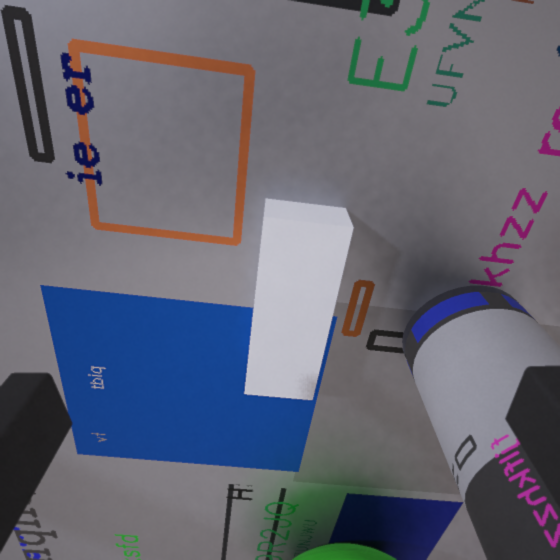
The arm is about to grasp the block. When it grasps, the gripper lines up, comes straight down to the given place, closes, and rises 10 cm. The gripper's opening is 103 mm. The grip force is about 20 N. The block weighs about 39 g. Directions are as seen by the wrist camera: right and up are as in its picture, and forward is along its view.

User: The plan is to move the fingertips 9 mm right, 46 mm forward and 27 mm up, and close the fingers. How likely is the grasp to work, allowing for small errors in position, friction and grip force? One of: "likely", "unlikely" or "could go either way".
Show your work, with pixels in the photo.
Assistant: Open fingertips: [163, 282] and [460, 277]
Their height above the table: 21 mm
Way in: clear.
Between the pads: nothing. They close 2 mm short of it.
Answer: unlikely
